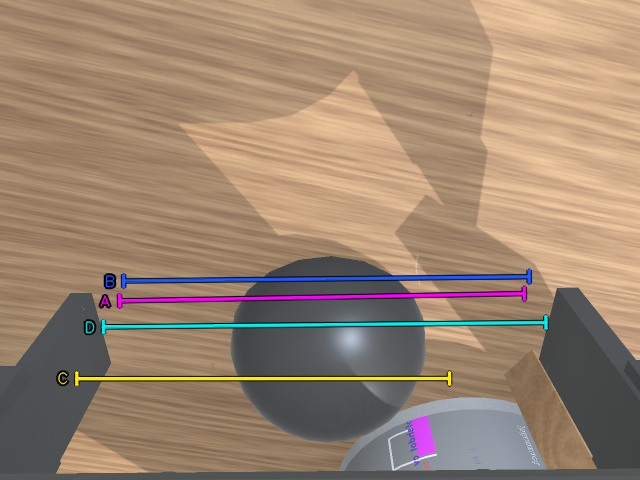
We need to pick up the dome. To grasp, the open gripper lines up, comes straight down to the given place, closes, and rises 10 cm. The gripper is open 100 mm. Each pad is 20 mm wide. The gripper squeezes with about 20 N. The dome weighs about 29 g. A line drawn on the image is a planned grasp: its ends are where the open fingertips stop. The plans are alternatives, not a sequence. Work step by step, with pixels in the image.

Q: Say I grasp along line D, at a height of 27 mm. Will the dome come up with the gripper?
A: Open fingertips: (103, 326) and (545, 322)
Way in: clear.
Between the pads: nothing. They close 4 mm short of it.
Answer: No

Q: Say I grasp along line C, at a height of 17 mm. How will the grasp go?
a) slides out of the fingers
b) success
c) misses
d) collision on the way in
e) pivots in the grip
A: Open fingertips: (76, 378) and (449, 378)
Way in: clear.
The fingers overlap it by 12 mm from their tips.
They meet a corner or a slope.
That's too steep for friction to hold.
Answer: a
